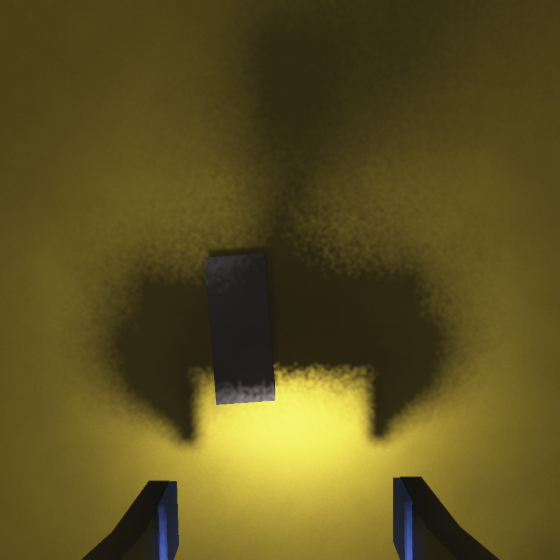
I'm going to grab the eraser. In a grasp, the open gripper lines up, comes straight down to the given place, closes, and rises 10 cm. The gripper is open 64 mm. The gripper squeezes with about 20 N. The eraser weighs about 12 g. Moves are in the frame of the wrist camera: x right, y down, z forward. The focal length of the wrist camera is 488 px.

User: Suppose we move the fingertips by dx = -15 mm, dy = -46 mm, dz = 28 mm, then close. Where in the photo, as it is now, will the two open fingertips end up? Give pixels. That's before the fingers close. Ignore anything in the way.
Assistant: (152, 345) and (332, 342)

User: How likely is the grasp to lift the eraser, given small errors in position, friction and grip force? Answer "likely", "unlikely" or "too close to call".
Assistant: unlikely

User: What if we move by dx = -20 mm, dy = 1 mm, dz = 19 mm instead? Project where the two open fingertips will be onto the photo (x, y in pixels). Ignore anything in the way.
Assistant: (132, 488) and (321, 485)

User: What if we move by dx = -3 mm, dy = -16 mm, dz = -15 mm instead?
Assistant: (155, 478) and (394, 474)

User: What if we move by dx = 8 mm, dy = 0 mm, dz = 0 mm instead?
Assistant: (204, 512) and (419, 509)

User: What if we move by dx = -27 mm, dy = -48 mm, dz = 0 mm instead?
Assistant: (88, 350) and (302, 346)

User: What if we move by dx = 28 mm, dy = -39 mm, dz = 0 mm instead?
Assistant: (271, 381) and (485, 377)
